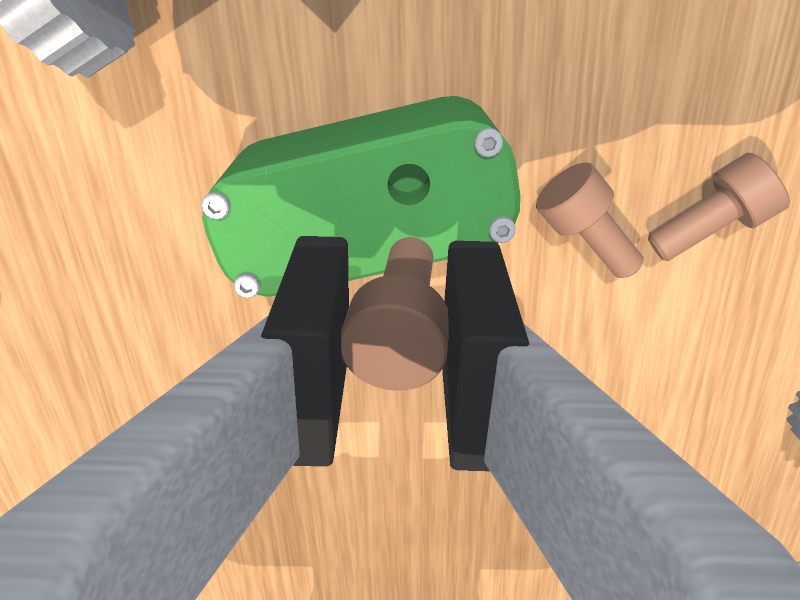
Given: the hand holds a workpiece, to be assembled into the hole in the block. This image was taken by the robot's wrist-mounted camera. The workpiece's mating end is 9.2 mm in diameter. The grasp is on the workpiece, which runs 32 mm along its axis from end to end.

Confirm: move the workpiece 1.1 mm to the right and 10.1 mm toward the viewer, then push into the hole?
Not yet. Swing the workpiece's back end 9 deg to the right and 5 deg toward the viewer, pivoting on its tip. Then make that move, and guide it straight in.
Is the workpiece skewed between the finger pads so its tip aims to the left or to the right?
Right
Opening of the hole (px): (408, 184)
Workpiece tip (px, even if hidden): (411, 254)
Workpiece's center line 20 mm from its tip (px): (400, 308)
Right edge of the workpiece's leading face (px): (428, 253)
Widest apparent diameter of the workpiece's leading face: 35 px
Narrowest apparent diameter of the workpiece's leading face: 30 px
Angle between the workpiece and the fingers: 7 deg
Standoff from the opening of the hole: 15.1 mm
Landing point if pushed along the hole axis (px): (408, 227)
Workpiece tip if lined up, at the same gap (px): (411, 207)
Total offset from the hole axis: 10.2 mm
